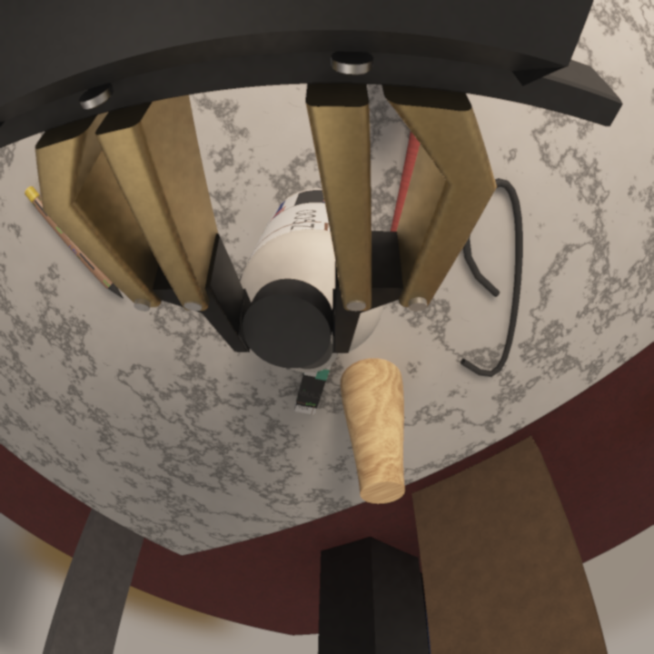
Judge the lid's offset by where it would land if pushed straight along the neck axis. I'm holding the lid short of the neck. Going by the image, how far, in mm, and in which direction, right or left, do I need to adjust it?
6.9 mm, right
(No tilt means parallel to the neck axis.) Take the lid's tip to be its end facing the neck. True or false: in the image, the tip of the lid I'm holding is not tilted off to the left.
True
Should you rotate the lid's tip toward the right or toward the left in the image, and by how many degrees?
Toward the left, 4°
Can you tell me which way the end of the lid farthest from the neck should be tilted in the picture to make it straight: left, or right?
Right
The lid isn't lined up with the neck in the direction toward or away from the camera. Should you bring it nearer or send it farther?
Farther
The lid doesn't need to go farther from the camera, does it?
Yes, it does.
